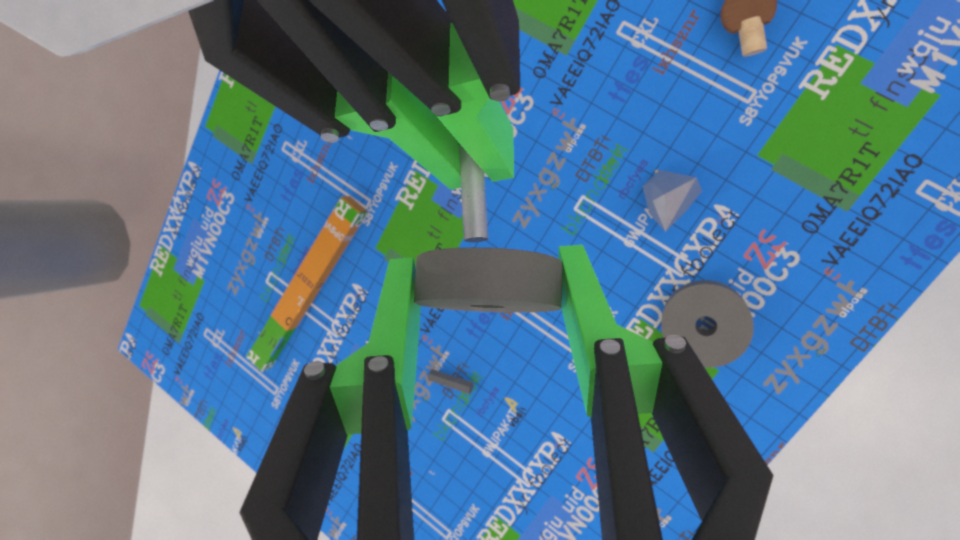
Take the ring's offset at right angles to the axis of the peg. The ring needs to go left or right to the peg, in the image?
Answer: Left

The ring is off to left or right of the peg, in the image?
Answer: Right

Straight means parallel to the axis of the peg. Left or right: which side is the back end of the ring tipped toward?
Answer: Left

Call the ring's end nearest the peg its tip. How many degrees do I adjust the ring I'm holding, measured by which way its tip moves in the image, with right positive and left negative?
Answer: -6°

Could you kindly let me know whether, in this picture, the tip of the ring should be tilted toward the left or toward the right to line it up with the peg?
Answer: The tip should be tilted toward the left.
